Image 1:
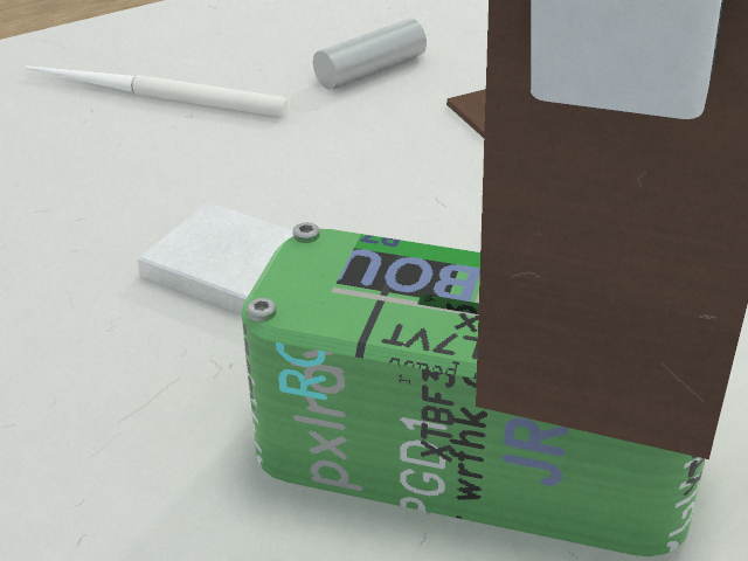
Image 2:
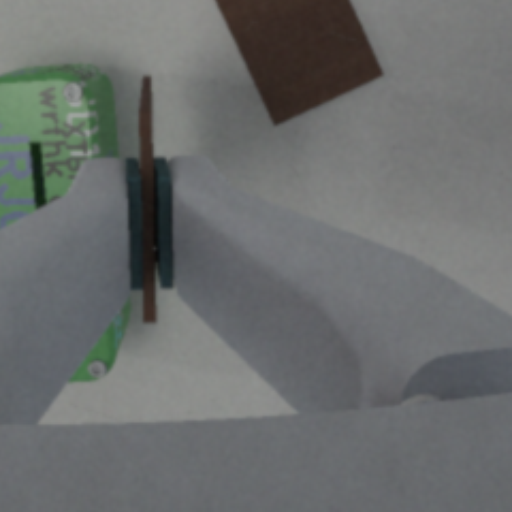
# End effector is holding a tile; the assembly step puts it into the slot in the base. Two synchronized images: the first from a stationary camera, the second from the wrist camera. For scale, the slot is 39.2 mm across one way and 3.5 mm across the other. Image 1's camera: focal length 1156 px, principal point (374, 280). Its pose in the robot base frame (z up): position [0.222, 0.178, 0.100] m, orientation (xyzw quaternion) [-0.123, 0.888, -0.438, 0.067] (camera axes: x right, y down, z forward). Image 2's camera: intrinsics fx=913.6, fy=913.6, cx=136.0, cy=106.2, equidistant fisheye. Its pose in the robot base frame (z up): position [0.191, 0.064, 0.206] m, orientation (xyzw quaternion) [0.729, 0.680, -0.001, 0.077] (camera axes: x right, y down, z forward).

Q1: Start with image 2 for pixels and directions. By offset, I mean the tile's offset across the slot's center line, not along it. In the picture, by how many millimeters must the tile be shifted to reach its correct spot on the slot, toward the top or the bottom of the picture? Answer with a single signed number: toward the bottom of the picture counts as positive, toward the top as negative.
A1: +19.6 mm

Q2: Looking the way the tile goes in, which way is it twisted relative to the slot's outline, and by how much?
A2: Clockwise, 3°

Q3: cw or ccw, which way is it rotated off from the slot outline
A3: cw

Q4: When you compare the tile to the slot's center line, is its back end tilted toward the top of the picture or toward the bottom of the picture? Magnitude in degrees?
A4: 0°
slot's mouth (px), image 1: (519, 315)
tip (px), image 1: (590, 427)
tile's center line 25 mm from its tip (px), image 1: (605, 318)
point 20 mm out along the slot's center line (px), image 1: (526, 229)
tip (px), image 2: (148, 146)
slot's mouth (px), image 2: (41, 210)
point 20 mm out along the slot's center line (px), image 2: (25, 227)
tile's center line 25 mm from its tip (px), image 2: (148, 162)
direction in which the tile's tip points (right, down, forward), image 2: [0.01, -0.11, 0.99]
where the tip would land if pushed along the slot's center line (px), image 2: (150, 143)
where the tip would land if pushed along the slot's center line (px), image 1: (587, 450)
